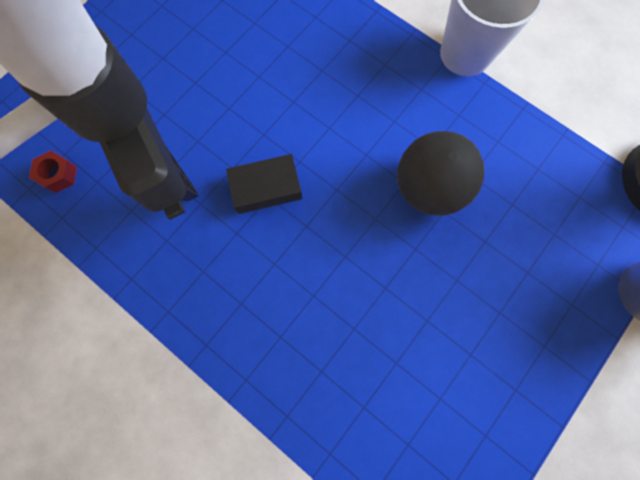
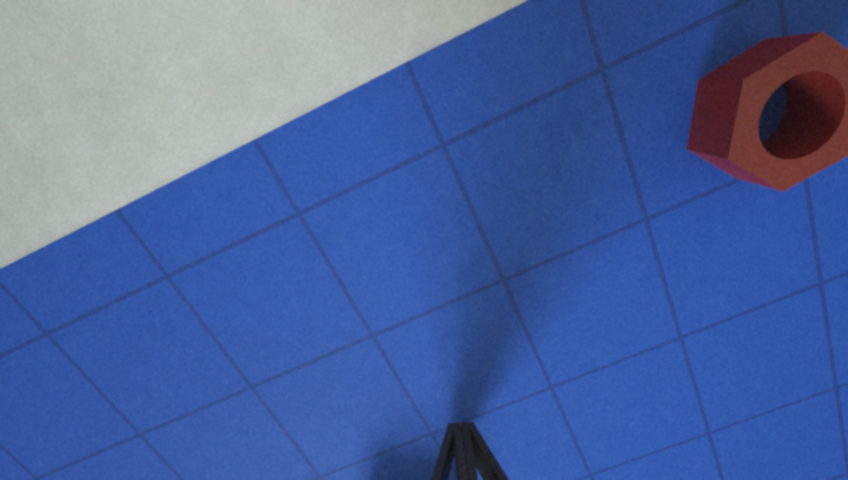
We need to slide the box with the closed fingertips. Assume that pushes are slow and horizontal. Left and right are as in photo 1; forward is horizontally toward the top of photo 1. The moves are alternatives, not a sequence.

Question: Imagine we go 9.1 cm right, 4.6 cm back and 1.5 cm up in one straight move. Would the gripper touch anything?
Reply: Yes.

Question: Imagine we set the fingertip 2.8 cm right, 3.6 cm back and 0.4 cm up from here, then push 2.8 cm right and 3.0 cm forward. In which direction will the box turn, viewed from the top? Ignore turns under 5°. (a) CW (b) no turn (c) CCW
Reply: b

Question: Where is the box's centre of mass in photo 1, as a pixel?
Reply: (264, 184)
